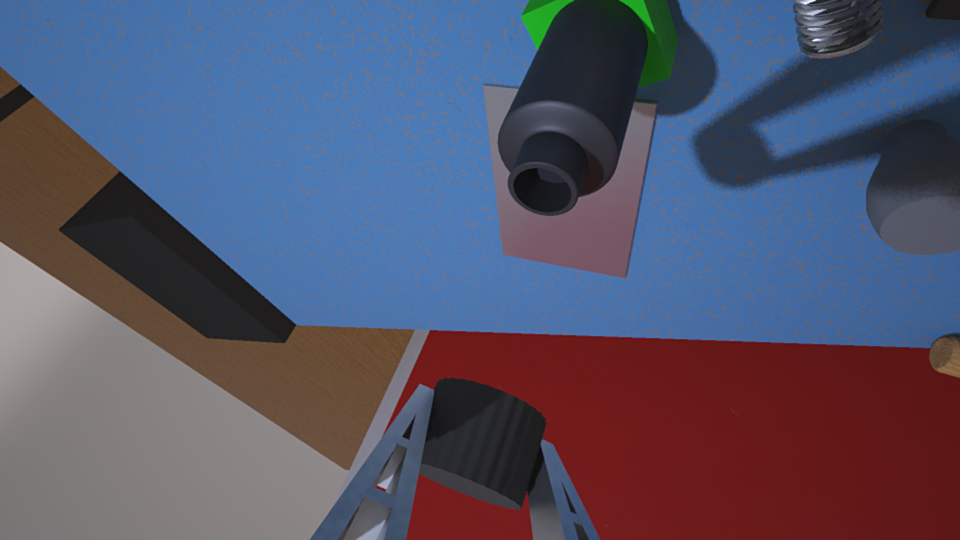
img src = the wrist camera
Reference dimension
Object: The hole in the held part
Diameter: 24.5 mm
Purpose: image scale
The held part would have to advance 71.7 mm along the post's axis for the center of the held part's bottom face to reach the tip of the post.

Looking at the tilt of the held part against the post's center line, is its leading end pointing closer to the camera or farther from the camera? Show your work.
Leading end at (490, 404)
20 mm back along its center line: (462, 483)
If it were straight, that would be at (463, 482)
The difference has a component of 1.9 px farther from the camera
At about 0.97 px/mm, that's 1.9 / 0.97 = 2.0 mm
Its rear end leans asin(2.0 / 20) = 6° that way, so its leading end points closer to the camera
=> Closer
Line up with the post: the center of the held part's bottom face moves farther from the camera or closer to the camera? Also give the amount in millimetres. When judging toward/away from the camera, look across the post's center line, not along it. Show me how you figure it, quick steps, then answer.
Leading end at (490, 404), post at (541, 191)
Gap along the axis ≈ 71.7 mm
Pushed straight on, it lands at (558, 205)
Its miss has a component of 8.2 px farther from the camera
Scale that way ≈ 2.14 px/mm
Offset = 8.2 / 2.14 = 3.8 mm
=> Closer, 3.8 mm
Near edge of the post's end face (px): (550, 166)
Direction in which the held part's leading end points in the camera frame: [0.34, -0.82, 0.47]
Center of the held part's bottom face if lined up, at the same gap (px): (468, 389)
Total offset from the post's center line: 7.5 mm
